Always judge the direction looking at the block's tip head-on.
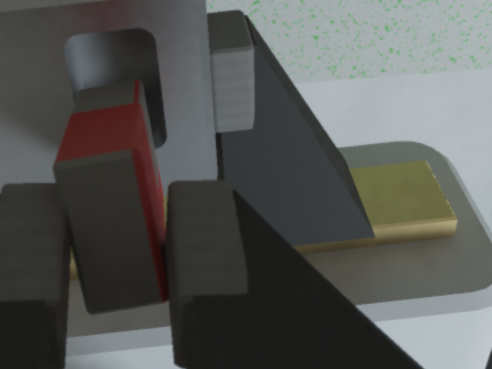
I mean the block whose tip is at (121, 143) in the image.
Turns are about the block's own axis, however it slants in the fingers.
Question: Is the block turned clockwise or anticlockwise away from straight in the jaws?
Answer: Clockwise
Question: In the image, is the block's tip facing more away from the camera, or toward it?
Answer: Away
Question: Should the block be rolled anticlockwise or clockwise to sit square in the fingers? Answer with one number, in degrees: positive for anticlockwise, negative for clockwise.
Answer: 11
